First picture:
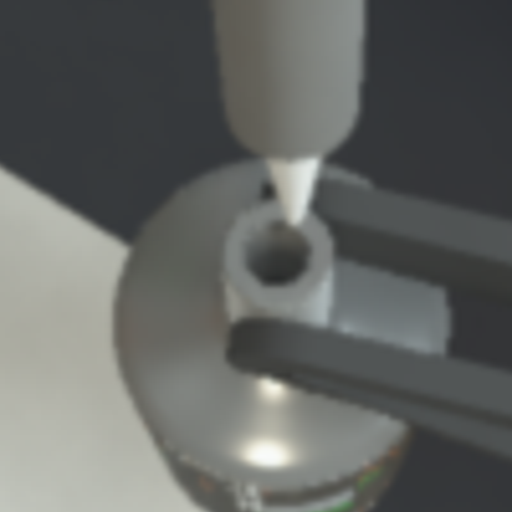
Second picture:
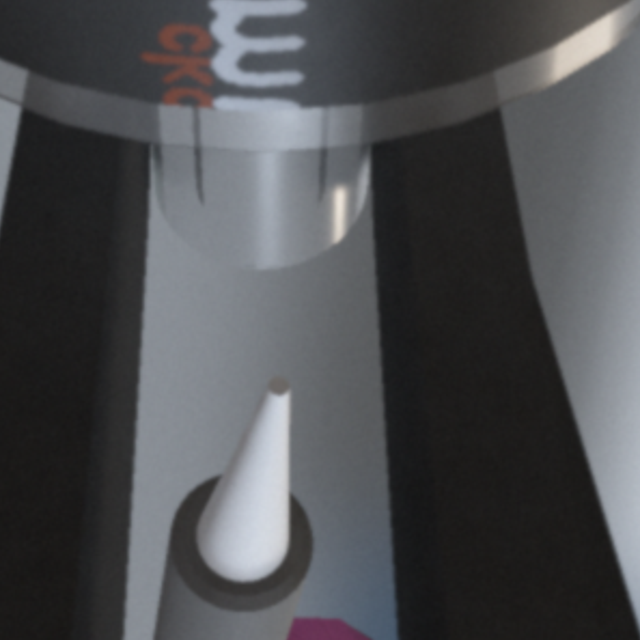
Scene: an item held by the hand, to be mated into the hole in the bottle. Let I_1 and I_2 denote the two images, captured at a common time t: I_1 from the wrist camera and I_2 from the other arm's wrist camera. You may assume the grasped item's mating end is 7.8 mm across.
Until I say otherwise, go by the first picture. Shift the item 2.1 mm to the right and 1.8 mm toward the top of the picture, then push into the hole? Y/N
No. That move goes the wrong way. Tilt the item's tail end 6° toward the bottom of the picture, pivoting on its tip. Shift the item 2.1 mm to the left and 1.8 mm toward the top of the picture. Then push it straight in.
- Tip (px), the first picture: (294, 217)
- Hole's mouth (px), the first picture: (276, 254)
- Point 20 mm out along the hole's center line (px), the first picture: (275, 210)
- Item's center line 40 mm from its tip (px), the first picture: (290, 52)
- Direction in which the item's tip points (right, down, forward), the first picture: [0.03, 0.29, 0.96]
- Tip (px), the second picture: (278, 386)
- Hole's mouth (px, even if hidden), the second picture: (260, 180)
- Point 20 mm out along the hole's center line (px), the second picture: (260, 333)
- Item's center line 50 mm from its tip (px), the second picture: (222, 620)
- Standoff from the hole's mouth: 23.4 mm
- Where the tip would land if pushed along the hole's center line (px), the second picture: (281, 212)
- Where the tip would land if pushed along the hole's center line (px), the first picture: (294, 268)
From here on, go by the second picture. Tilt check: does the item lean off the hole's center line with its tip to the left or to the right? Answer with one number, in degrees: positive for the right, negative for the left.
6
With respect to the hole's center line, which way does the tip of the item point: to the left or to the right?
Right
